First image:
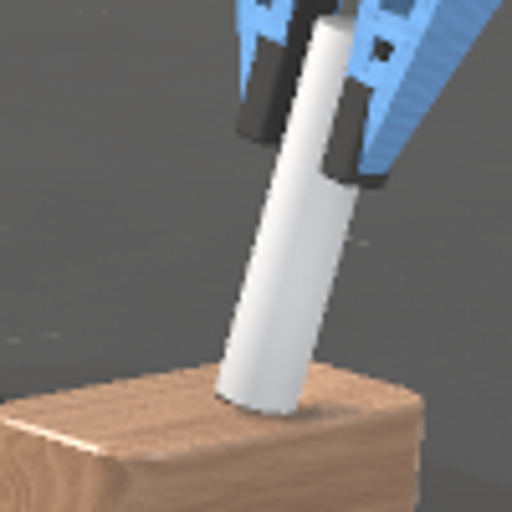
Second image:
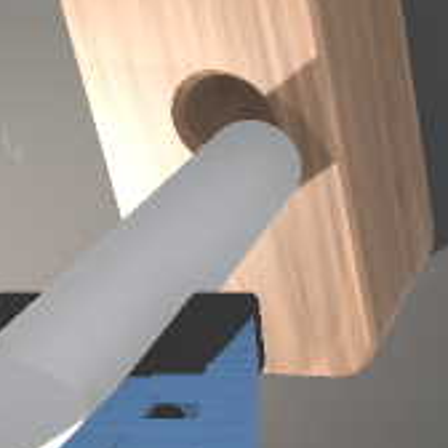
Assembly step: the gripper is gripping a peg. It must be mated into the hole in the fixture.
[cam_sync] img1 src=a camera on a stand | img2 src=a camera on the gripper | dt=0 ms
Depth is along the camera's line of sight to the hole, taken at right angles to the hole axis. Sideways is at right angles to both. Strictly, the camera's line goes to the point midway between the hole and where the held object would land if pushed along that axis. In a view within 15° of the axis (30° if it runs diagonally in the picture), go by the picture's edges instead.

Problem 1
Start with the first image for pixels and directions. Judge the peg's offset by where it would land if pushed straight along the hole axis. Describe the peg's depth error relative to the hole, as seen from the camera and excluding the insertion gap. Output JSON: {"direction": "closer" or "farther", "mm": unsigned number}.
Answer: {"direction": "closer", "mm": 5.5}

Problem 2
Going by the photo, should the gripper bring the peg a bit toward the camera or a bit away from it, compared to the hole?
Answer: A bit away from the camera, 5.5 mm.

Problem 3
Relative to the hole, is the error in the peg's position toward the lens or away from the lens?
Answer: Toward the lens

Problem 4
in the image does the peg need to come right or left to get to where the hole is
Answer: right

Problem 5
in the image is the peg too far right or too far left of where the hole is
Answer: too far left

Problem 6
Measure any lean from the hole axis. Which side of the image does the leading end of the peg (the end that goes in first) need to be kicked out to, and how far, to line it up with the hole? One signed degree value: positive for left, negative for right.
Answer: -11°
